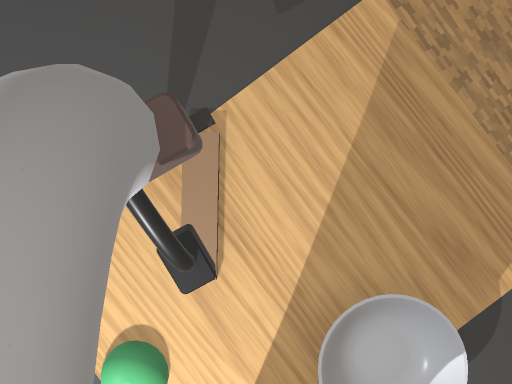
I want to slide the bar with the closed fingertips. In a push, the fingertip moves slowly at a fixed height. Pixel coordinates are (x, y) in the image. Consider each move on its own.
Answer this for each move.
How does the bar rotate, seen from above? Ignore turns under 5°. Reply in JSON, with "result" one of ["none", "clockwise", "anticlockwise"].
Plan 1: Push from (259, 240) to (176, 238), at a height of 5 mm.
{"result": "clockwise"}
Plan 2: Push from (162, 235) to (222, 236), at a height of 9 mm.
{"result": "anticlockwise"}
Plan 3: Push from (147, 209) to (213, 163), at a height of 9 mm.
{"result": "clockwise"}
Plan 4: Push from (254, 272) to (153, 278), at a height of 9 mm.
{"result": "clockwise"}
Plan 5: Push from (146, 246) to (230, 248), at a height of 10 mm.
{"result": "anticlockwise"}
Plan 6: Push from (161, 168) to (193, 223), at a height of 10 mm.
{"result": "anticlockwise"}
